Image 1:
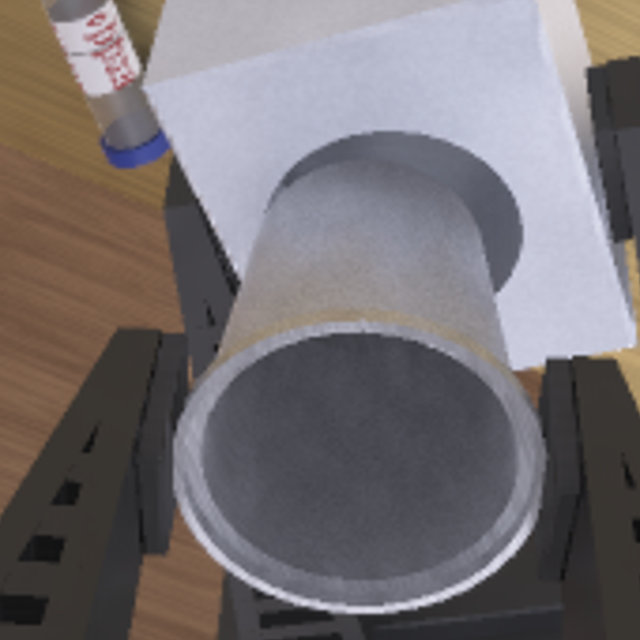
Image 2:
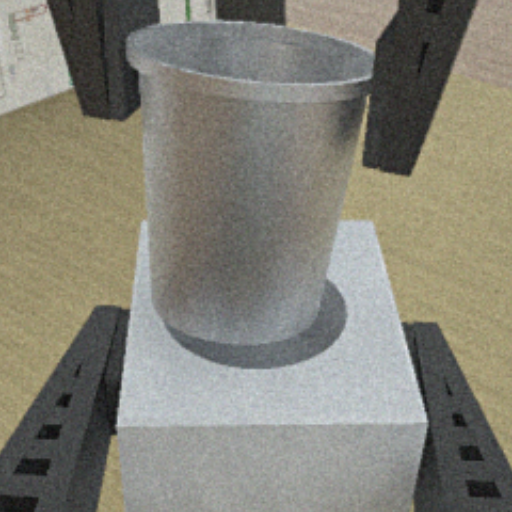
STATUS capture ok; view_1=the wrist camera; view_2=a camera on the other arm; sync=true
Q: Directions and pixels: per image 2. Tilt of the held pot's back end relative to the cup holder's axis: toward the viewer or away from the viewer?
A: away

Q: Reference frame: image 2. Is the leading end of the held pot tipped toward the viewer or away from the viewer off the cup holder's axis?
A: toward

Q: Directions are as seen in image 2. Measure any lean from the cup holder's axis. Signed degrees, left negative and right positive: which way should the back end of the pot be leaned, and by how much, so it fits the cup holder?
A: -3°

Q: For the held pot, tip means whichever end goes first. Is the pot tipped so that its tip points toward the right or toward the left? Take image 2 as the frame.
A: Its tip points toward the left.

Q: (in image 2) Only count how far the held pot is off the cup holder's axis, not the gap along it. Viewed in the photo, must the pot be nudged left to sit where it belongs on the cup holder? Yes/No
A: No

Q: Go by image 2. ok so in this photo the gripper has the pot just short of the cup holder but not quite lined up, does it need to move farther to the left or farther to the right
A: farther to the right

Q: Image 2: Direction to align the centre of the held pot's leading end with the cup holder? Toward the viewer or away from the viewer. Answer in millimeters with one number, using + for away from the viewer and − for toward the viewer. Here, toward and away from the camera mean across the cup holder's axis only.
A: 1.1
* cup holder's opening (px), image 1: (393, 237)
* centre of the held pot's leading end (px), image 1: (368, 261)
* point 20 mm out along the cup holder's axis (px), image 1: (386, 359)
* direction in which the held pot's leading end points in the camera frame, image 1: [0.03, -0.54, 0.84]
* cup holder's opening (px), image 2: (254, 307)
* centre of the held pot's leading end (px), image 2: (235, 300)
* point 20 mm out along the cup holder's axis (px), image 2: (258, 196)
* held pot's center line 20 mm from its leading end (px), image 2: (246, 178)
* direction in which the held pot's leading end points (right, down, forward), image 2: [-0.10, 0.87, 0.48]
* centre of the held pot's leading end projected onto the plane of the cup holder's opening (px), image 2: (235, 310)
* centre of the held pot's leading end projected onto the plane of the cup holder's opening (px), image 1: (369, 249)
